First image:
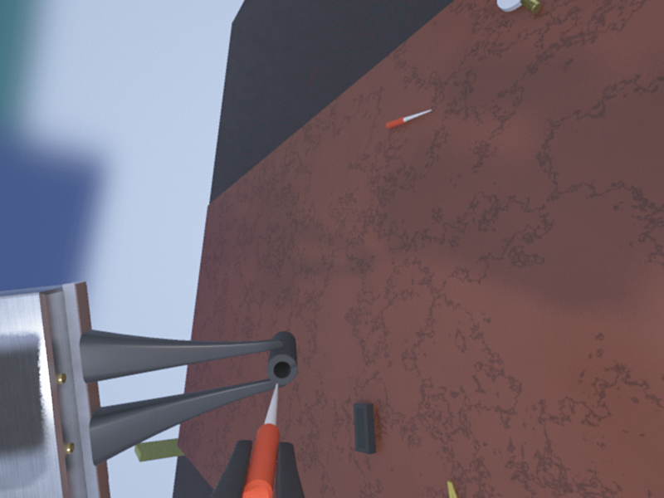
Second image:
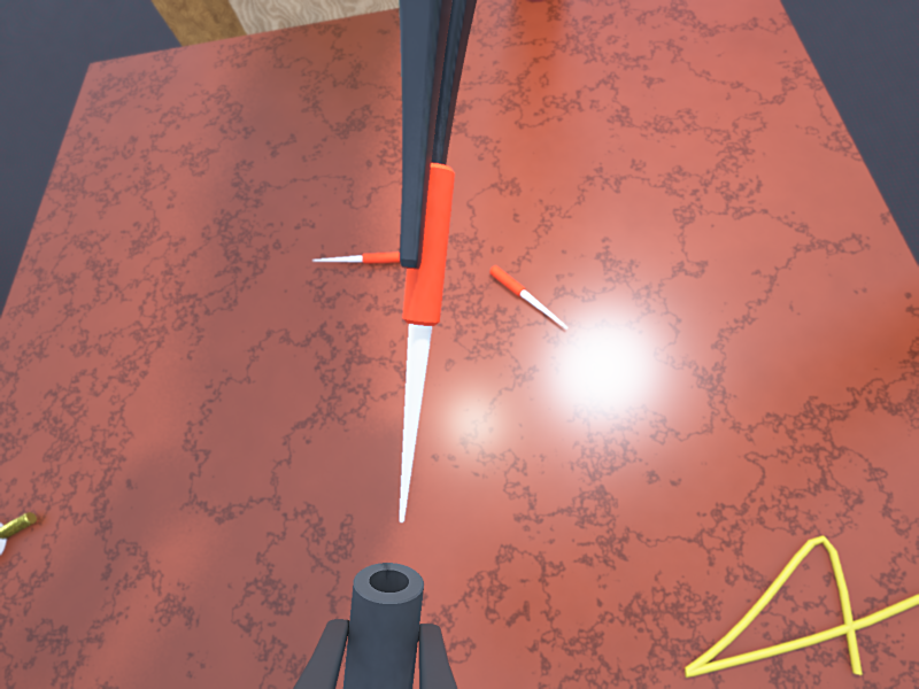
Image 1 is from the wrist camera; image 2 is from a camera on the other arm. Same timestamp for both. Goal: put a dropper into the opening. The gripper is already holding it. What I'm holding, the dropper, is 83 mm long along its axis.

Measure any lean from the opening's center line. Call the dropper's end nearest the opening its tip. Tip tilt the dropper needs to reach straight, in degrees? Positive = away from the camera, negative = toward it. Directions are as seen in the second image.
-2.0°
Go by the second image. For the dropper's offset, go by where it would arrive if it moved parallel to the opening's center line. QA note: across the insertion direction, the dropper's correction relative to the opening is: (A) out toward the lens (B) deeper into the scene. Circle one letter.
B
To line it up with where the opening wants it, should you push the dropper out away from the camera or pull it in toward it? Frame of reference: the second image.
Push out
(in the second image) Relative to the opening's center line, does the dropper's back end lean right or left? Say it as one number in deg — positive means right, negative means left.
-0.4
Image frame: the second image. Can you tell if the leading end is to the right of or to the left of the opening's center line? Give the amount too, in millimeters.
right, 1.5 mm
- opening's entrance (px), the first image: (282, 369)
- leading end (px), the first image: (277, 384)
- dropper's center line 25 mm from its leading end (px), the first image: (273, 406)
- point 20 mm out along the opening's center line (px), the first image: (281, 383)
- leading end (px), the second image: (401, 520)
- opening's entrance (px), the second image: (389, 580)
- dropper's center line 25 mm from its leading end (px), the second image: (411, 420)
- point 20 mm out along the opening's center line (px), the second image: (397, 503)
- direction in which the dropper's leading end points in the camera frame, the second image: [-0.11, 0.99, 0.12]
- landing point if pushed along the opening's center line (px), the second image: (394, 586)
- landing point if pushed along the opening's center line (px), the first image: (278, 373)
